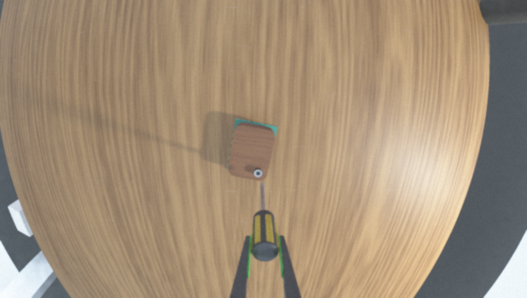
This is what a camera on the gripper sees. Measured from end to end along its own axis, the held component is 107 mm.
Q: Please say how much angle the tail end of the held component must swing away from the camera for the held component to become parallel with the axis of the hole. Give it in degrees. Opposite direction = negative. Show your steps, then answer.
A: If it were straight, the held component would be seen about 26° from end-on
It's seen about 25° from end-on
Its tail end leans 26 - 25 = 1° nearer to the camera, so its tip points further from the camera
Answer: 1
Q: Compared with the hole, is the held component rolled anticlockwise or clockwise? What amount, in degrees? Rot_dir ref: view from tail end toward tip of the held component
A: Unclear from this view: probably between 5° clockwise and 52° anticlockwise. A closer look or another angle would help.
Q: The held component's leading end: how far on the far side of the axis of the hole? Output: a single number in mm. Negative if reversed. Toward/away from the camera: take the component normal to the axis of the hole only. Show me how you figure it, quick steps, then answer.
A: Tip at x=262, y=184, hole at x=258, y=173
Gap along the axis ≈ 13.5 mm
Pushed straight in, it lands at x=262, y=178
Its miss has a component of 5.5 px further from the camera
Scale that way ≈ 0.83 px/mm
Offset = 5.5 / 0.83 = 6.6 mm
Answer: 6.6
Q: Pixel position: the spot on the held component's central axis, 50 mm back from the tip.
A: x=263, y=209
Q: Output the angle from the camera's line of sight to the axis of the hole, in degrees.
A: 23°
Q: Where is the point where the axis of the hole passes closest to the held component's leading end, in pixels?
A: x=257, y=178
